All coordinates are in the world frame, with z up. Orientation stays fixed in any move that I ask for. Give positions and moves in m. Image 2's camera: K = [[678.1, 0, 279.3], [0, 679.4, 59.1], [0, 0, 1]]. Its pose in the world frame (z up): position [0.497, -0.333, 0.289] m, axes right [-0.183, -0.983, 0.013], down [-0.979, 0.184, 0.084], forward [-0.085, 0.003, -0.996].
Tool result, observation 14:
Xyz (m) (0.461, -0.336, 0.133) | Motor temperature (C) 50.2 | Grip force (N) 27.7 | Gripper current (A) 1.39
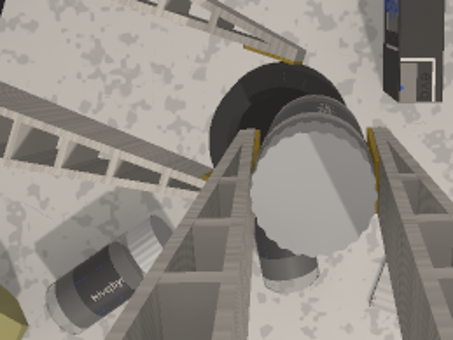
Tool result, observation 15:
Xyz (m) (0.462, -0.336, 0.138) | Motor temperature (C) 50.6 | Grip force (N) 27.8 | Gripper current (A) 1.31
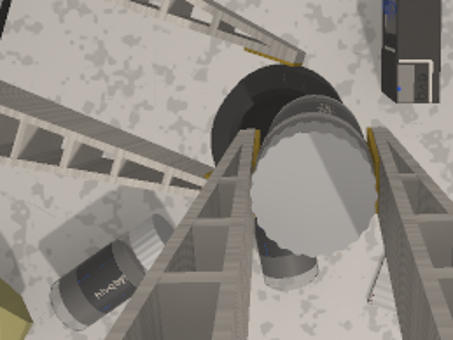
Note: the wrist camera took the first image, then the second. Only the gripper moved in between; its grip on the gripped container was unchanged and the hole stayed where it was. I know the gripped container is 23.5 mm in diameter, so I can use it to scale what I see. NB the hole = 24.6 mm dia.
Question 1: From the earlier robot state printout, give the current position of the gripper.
(0.462, -0.336, 0.138)
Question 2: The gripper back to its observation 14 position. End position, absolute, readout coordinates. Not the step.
(0.461, -0.336, 0.133)
